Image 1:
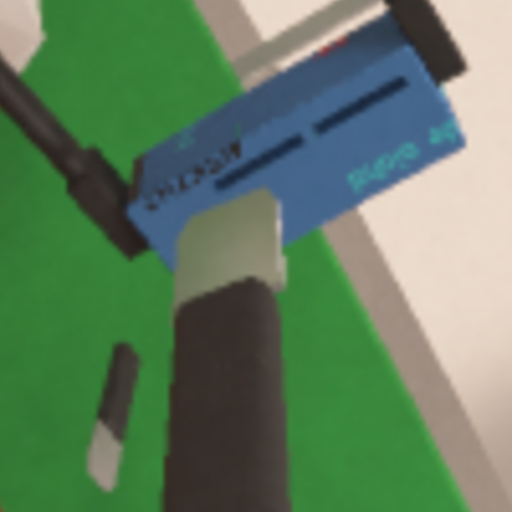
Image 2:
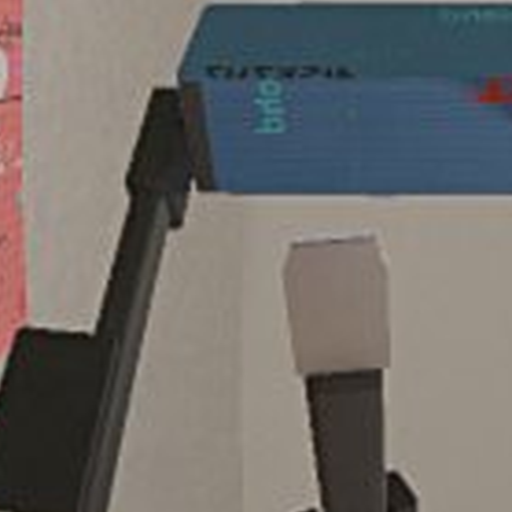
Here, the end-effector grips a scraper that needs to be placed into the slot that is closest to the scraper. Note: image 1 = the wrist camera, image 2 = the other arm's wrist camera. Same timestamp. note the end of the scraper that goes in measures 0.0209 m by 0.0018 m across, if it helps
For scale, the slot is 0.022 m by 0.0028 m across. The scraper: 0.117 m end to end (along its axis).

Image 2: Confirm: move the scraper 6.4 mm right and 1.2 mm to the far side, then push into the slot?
Not yet. Turn the scraper 8° counterclockwise, as seen from its tail end. Then make that move, and guide it straight in.

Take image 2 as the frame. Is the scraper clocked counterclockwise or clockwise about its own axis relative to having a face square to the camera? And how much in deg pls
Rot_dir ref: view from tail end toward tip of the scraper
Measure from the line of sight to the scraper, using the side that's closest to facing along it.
Clockwise, 1°
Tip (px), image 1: [228, 203]
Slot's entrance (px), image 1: [258, 163]
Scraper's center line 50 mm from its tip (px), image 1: [227, 341]
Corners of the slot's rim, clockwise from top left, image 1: [210, 183], [299, 132], [306, 143], [217, 193]
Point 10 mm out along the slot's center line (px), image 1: [259, 184]
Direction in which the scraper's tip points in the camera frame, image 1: [0.04, -0.59, 0.81]
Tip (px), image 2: [333, 241]
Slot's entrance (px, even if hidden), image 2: [363, 175]
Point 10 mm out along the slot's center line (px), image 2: [365, 215]
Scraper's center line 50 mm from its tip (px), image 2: [344, 396]
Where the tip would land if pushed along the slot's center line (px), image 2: [328, 181]
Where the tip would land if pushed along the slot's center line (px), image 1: [228, 171]

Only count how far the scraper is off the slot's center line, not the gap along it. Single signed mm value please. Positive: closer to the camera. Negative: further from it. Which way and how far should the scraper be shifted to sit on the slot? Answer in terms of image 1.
1.8
